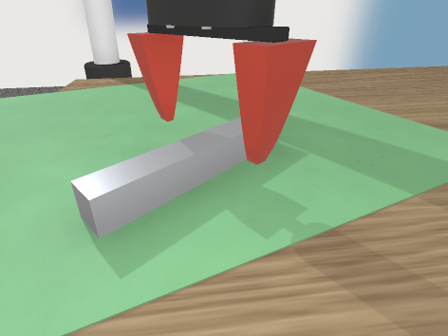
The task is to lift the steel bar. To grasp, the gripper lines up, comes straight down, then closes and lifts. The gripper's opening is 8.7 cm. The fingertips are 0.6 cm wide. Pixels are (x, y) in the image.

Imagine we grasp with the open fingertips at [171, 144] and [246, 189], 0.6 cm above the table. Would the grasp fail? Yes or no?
No
